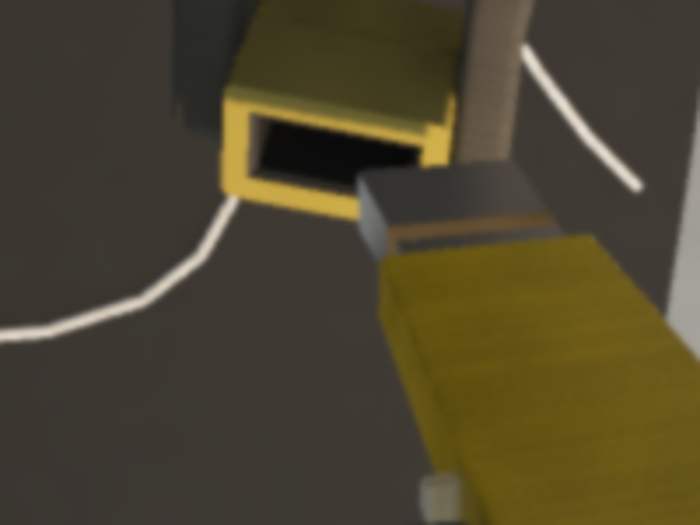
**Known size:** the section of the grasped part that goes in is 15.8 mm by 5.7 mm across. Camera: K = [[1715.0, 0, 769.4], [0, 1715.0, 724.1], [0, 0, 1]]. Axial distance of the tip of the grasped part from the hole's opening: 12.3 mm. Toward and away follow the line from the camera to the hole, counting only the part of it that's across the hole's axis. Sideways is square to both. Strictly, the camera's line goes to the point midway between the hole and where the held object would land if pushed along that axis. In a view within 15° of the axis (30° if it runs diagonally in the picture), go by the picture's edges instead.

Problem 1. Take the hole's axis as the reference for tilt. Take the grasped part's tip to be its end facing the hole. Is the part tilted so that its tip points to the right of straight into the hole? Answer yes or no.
no
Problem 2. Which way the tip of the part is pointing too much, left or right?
It points too much to the left.
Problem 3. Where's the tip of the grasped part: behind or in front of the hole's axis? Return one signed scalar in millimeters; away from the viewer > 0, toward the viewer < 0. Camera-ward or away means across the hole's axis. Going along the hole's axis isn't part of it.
-7
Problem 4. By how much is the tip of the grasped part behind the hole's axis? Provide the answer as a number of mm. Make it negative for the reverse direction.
-7
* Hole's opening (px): [334, 161]
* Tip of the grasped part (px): [434, 189]
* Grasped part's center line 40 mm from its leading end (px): [584, 438]
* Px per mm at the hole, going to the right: 10.0
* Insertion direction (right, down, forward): [-0.05, -0.72, 0.69]
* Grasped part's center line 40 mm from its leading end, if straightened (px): [391, 433]
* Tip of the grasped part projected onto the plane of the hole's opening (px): [445, 130]
